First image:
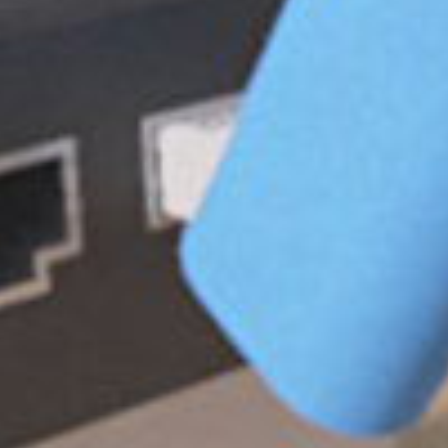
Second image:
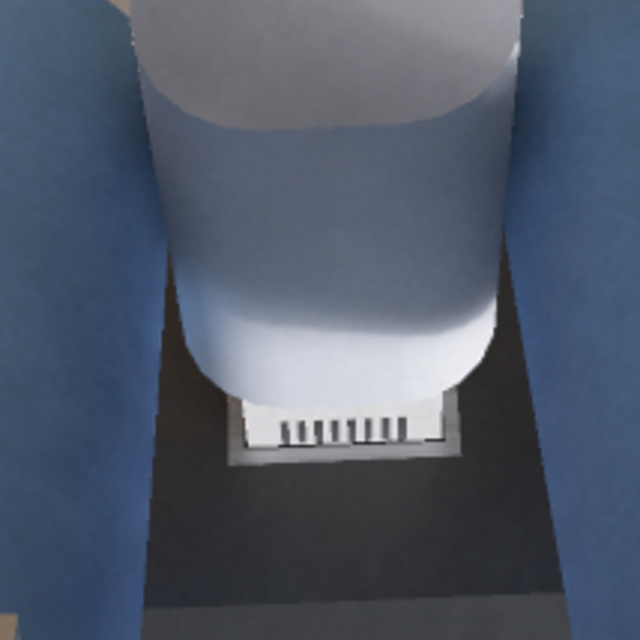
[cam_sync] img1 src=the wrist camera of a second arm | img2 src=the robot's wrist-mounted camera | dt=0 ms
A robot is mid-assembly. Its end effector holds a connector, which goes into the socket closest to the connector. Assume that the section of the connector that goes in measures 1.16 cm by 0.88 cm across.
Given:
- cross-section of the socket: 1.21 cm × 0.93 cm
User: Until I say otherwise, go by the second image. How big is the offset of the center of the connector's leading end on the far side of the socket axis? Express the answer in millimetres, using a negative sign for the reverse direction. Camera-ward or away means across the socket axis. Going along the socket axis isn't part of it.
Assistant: -0.2
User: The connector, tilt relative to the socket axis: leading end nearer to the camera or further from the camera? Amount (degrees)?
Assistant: 0 degrees
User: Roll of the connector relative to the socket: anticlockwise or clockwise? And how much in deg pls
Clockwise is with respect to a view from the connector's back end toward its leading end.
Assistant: 0 degrees
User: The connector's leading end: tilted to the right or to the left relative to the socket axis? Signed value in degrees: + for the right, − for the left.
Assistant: 0
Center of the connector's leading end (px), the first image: [216, 153]
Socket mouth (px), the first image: [214, 155]
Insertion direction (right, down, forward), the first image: [-0.63, -0.27, 0.73]
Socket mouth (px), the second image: [341, 391]
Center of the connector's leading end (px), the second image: [341, 393]
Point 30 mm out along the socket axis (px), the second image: [330, 159]
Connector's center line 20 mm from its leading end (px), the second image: [335, 247]
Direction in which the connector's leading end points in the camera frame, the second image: [0.06, 0.49, 0.87]
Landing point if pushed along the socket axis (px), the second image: [341, 394]
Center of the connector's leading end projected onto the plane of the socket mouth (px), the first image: [214, 153]
